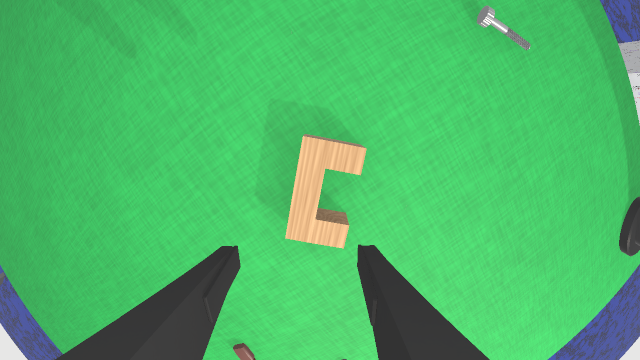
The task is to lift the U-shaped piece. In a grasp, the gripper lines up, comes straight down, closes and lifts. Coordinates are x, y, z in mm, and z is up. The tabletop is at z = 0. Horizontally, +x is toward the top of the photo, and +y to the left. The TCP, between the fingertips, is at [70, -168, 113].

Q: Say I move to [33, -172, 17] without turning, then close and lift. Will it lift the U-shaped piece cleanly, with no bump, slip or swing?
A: No.

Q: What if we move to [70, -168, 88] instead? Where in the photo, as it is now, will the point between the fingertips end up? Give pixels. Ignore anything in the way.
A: [301, 232]

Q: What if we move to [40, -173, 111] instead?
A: [312, 313]

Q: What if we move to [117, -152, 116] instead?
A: [247, 136]

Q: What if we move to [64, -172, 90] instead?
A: [309, 246]

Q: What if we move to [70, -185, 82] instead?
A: [337, 227]

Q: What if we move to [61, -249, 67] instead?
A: [443, 230]

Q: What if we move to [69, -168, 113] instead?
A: [297, 259]
